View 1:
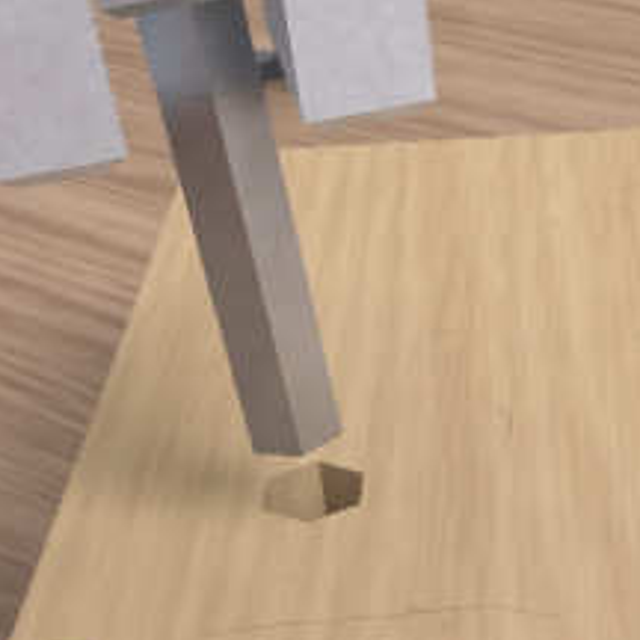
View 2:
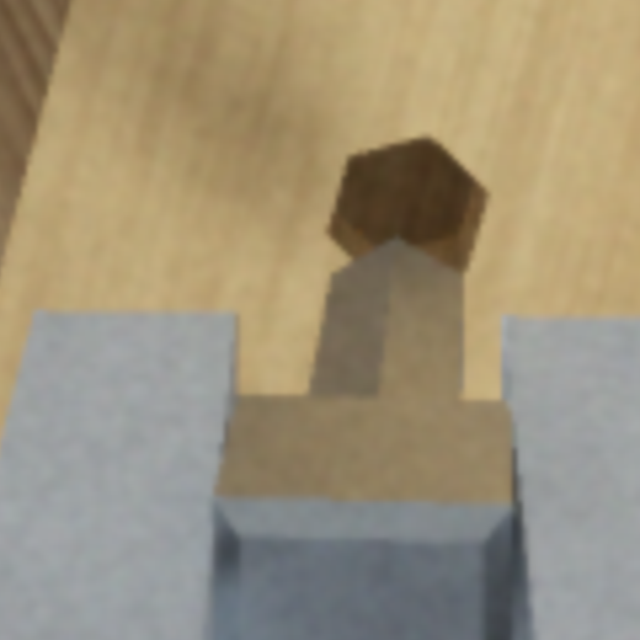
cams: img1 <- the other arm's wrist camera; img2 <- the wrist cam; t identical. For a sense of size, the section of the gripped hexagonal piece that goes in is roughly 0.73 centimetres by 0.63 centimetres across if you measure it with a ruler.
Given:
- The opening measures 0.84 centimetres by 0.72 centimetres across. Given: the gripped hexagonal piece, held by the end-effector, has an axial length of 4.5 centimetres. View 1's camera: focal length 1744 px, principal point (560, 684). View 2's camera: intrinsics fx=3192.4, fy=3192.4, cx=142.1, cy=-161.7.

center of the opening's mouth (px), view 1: (312, 491)
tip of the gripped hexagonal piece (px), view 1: (295, 433)
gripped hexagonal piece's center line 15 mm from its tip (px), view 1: (244, 234)
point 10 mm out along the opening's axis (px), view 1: (292, 371)
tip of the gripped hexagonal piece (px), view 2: (397, 310)
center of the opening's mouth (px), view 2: (407, 213)
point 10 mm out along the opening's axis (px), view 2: (416, 269)
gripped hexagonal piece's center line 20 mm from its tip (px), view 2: (384, 435)
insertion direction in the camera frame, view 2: [0.04, -0.14, 0.99]
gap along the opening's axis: 7 mm
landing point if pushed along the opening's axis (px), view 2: (392, 271)
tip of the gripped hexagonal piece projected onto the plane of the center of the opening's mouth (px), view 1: (309, 514)

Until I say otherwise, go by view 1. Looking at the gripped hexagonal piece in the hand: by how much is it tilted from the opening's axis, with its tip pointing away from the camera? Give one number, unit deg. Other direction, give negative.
-1

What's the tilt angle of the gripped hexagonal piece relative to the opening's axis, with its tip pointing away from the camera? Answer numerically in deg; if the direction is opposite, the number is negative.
-1

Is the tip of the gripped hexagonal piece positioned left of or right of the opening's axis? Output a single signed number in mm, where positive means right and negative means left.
-1

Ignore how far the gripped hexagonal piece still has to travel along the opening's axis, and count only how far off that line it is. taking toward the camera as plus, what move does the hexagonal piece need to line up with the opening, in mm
-3 mm

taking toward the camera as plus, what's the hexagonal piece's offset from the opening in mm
+3 mm

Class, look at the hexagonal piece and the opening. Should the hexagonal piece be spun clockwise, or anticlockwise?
clockwise

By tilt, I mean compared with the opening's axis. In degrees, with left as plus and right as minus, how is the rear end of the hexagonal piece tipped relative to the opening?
+4°

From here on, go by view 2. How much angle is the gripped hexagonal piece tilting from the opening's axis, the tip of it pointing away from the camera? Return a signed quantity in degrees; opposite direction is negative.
2

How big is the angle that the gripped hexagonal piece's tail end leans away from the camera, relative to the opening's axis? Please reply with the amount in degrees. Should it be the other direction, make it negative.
-2
